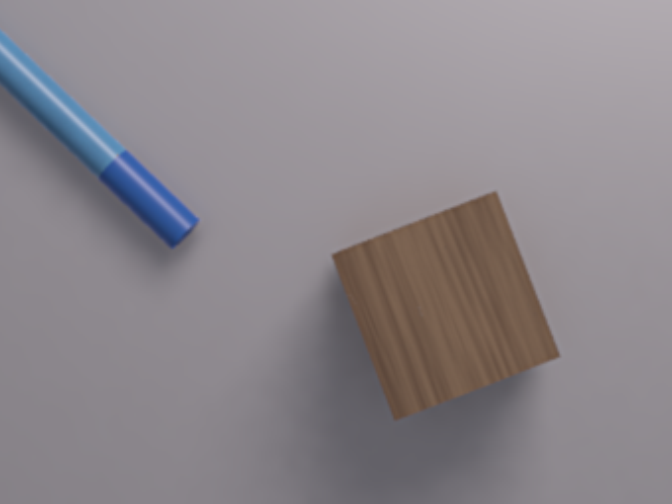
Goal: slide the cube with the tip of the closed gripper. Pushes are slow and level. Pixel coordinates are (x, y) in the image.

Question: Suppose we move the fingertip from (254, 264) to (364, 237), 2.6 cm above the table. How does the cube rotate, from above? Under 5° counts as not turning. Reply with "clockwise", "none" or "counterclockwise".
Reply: clockwise

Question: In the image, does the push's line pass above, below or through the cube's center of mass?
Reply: Above it

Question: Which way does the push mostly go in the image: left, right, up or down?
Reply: right
